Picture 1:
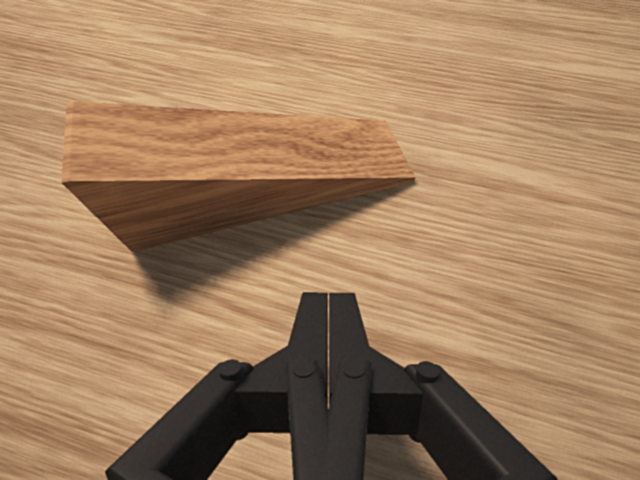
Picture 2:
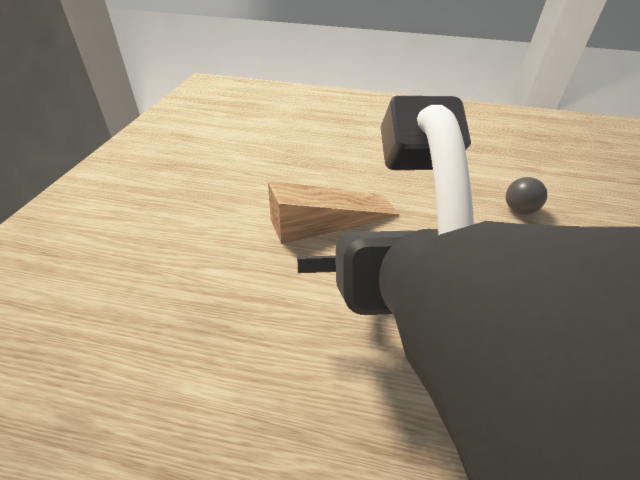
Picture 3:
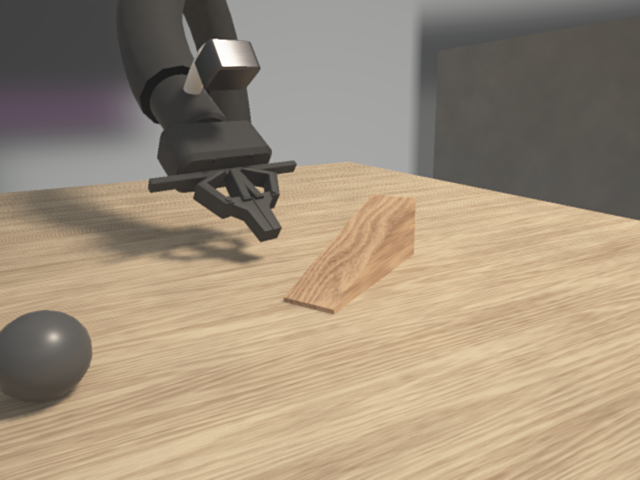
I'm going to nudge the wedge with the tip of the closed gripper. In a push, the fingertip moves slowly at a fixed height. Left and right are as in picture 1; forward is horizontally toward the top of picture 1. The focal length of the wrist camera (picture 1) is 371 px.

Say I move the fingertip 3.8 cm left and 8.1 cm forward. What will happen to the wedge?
It slides, and turns counterclockwise by about 40° (seen from above).

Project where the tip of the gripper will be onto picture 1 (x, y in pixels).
(230, 116)

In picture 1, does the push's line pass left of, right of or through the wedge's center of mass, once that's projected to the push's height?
Right of it
